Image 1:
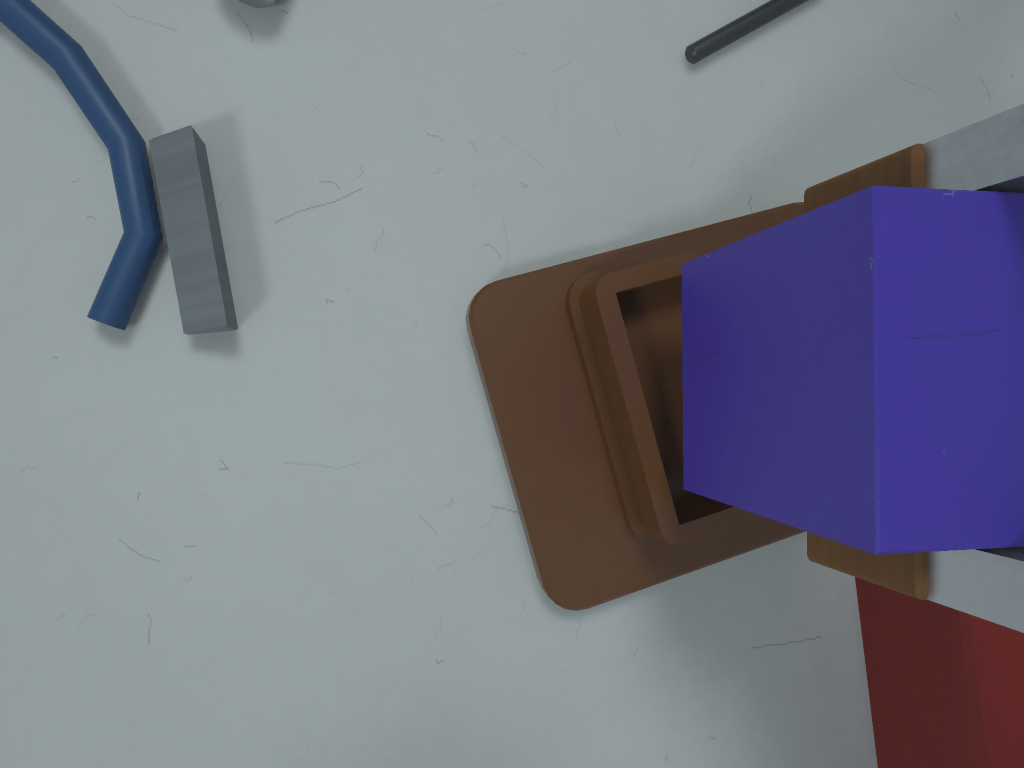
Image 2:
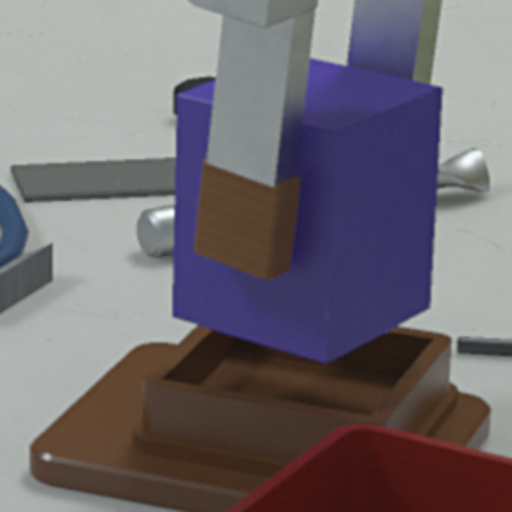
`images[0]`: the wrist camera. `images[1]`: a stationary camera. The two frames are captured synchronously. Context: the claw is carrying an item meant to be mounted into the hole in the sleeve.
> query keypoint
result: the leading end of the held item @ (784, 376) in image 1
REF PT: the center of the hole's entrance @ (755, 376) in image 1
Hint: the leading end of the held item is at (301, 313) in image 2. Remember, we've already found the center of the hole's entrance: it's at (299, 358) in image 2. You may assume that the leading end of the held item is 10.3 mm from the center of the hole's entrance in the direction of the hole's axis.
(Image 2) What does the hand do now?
Twist the item 15.6° counterclockwise, as seen from its rear end. Then slide it straight in.
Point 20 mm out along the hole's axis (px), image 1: (817, 375)
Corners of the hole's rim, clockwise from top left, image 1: (615, 292), (828, 234), (885, 455), (679, 525)
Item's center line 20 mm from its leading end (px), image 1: (858, 374)
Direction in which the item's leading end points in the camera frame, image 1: [-0.18, 0.00, 0.98]
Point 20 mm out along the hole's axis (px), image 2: (303, 271)
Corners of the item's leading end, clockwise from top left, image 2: (171, 318), (278, 267), (430, 309), (326, 364)
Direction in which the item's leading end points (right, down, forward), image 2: [0.01, 0.93, 0.36]
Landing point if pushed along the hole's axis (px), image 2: (299, 358)
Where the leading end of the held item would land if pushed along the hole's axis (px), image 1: (755, 377)
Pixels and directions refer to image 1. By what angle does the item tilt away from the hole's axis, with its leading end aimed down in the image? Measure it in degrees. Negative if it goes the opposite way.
0.0
